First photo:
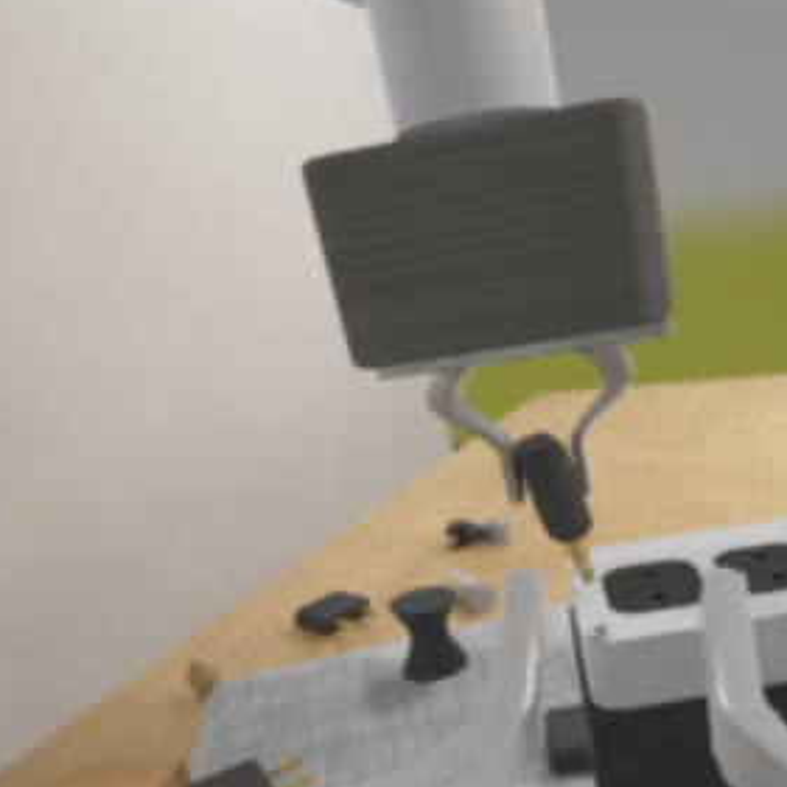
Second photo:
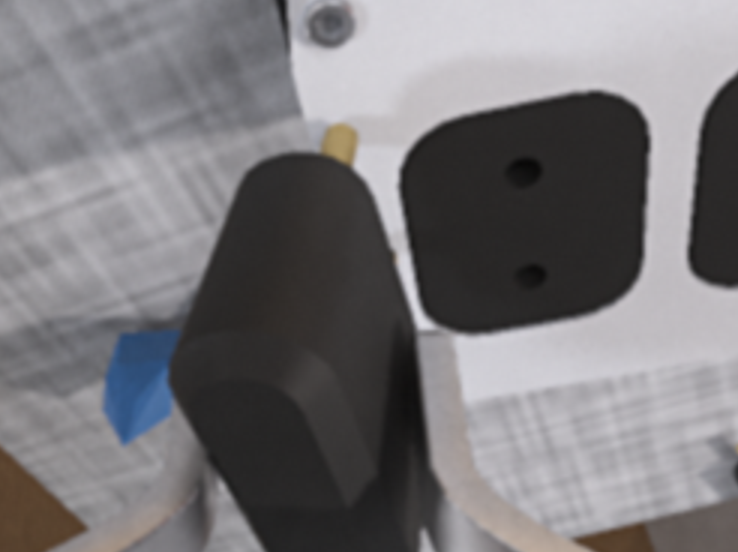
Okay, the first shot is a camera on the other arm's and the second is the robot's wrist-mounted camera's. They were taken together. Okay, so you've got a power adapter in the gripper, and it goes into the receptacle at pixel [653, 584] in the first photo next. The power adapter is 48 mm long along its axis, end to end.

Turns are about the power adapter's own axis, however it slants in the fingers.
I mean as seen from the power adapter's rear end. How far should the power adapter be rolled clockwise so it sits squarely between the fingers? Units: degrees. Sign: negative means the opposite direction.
18

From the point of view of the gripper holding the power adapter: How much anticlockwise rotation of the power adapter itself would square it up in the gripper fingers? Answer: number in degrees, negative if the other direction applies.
-18
